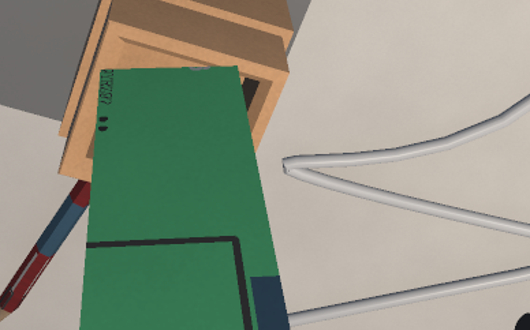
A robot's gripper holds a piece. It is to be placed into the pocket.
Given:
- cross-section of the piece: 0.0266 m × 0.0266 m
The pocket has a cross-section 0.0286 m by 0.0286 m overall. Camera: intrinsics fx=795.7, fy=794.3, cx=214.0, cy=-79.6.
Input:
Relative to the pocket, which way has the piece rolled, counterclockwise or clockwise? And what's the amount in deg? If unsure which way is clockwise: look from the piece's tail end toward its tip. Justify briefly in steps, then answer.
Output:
Across its tip, its midline runs from (102,125) to (235,120)
Matched to the pocket, that would run from (104,108) to (231,137)
So it's rolled about 18° counterclockwise
So: counterclockwise, 18°

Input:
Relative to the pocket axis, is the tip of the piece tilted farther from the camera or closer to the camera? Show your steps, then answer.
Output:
If it were straight, the piece would be seen about 34° from end-on
It's seen about 38° from end-on
Its tail end leans 38 - 34 = 4° farther from the camera, so its tip points closer to the camera
So: closer

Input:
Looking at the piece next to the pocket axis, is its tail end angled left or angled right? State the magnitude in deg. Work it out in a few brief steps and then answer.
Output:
Tip at (169,123)
30 mm back along its center line: (175,235)
If it were straight, that would be at (162,227)
The difference has a component of 12.9 px right
At about 6.03 px/mm, that's 12.9 / 6.03 = 2.1 mm
Its tail end leans asin(2.1 / 30) = 4° that way, so its tip points left
So: right, 4°

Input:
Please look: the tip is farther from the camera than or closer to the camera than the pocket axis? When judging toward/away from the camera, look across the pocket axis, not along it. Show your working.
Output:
Tip at (169,123), pocket at (171,125)
Gap along the axis ≈ 1.9 mm
Pushed straight in, it lands at (169,117)
Its miss has a component of 7.7 px closer to the camera
Scale that way ≈ 4.2 px/mm
Offset = 7.7 / 4.2 = 1.8 mm
So: closer
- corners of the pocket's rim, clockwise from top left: (123,46), (260,86), (214,198), (84,163)
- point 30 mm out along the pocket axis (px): (165,228)
